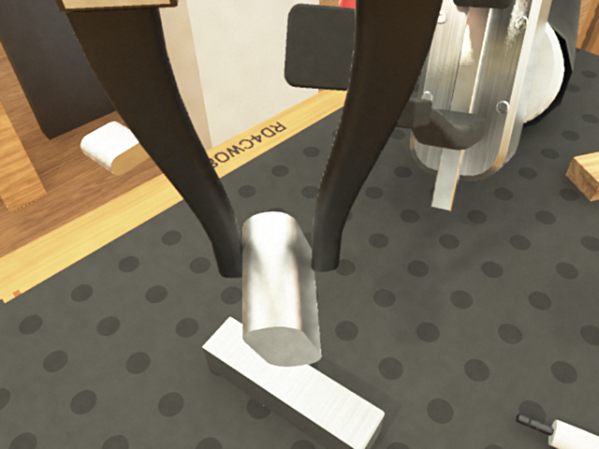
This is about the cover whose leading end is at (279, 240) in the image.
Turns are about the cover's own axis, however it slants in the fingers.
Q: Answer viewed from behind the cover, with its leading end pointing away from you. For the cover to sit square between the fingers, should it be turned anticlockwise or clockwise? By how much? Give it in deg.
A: 15° clockwise
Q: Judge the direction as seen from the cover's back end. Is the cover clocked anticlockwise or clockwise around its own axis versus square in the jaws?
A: Anticlockwise
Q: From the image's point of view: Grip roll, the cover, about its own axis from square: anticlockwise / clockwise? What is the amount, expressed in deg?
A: 15° anticlockwise
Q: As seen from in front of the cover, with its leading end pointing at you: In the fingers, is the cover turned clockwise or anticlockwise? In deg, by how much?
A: 15° clockwise
